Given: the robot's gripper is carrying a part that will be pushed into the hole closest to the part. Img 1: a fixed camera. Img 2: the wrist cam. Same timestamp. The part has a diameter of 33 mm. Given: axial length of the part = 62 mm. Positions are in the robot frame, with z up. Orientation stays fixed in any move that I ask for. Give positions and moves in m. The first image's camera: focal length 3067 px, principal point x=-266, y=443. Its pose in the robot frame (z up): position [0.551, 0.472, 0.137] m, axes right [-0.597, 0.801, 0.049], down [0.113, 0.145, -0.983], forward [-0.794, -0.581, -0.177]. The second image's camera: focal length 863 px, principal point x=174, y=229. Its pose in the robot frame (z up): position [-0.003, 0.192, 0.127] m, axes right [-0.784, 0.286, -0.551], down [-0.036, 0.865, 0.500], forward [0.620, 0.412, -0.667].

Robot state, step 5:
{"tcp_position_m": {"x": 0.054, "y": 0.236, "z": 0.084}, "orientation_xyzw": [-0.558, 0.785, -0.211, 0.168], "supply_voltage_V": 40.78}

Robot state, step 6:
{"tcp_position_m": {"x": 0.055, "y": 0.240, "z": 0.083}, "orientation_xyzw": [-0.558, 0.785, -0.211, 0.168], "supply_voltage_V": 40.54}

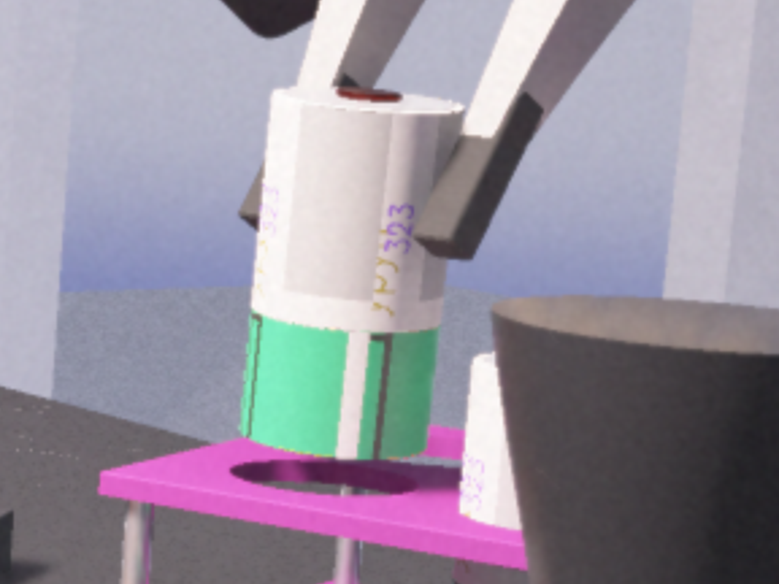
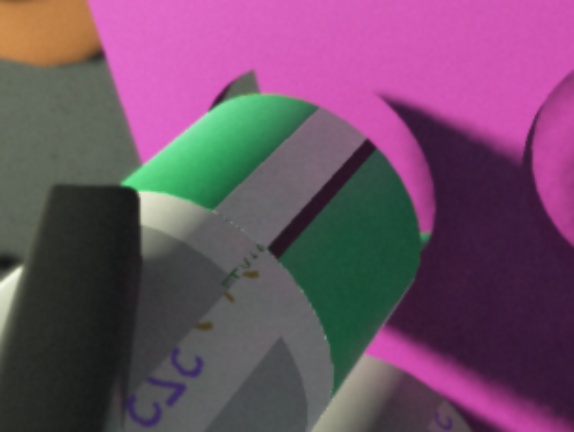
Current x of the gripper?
0.055
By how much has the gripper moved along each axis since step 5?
{"x": 0.001, "y": 0.004, "z": -0.001}
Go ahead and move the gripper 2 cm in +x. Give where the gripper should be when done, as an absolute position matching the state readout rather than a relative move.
{"x": 0.075, "y": 0.240, "z": 0.083}
